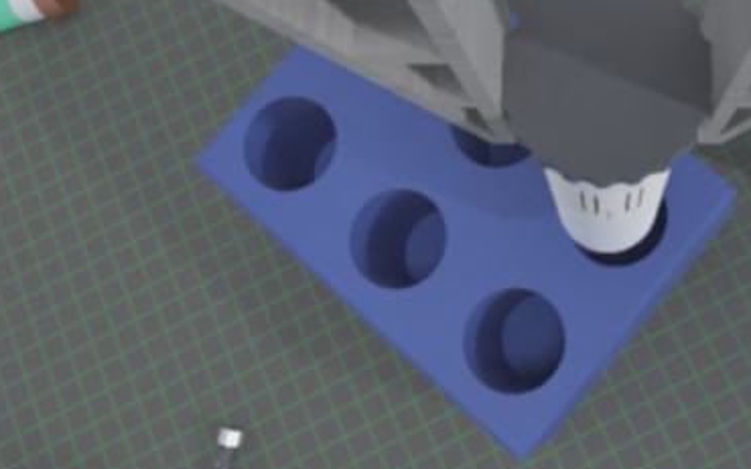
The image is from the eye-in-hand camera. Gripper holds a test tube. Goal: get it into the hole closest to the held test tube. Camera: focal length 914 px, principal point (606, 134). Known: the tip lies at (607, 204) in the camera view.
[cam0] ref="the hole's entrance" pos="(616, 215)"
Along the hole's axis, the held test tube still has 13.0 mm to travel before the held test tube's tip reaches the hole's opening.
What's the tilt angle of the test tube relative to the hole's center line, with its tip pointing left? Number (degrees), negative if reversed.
6
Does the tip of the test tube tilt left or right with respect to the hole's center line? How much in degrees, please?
Left, 6 degrees
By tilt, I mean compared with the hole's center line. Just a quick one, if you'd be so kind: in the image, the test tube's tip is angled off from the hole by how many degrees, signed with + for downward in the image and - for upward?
+2°
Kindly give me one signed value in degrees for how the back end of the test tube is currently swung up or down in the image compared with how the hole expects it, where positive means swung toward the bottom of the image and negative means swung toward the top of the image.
-2°
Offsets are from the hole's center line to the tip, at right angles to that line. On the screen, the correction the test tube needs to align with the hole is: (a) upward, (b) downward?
(b) downward
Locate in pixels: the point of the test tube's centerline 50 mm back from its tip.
(607, 162)
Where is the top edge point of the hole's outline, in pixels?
(616, 164)
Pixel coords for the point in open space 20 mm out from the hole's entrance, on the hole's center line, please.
(608, 205)
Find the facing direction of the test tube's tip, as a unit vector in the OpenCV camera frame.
[0.00, 0.24, 0.97]
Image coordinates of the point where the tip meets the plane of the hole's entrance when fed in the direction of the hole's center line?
(612, 210)
